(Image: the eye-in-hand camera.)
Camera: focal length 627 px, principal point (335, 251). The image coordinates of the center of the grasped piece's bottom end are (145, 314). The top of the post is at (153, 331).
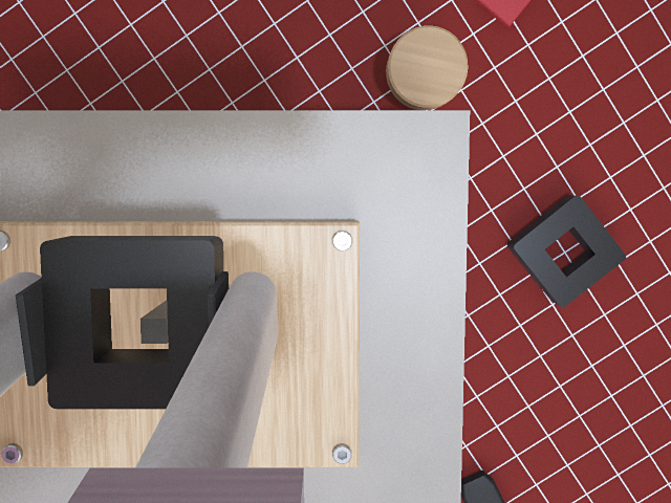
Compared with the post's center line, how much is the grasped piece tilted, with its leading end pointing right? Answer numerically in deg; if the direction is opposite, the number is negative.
0

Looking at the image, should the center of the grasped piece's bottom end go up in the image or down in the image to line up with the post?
Down

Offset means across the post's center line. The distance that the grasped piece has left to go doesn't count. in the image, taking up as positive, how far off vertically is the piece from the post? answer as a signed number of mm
+5.7 mm

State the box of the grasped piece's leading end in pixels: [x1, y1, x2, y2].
[62, 235, 226, 391]

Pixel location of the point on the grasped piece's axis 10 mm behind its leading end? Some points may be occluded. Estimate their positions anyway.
(132, 324)

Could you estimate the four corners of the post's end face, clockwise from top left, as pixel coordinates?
(140, 318), (166, 318), (166, 343), (141, 343)

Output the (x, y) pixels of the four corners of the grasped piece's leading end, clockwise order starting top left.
(62, 235), (223, 235), (226, 391), (70, 391)

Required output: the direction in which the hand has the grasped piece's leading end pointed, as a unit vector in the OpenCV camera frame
[0.00, -0.11, 0.99]

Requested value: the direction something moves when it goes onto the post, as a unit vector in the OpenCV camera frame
[0.00, -0.11, 0.99]

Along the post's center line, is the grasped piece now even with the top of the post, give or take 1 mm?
No

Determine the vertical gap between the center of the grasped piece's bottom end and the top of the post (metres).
0.0065 m

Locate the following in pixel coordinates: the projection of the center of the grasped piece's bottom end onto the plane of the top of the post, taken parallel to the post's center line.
(153, 309)
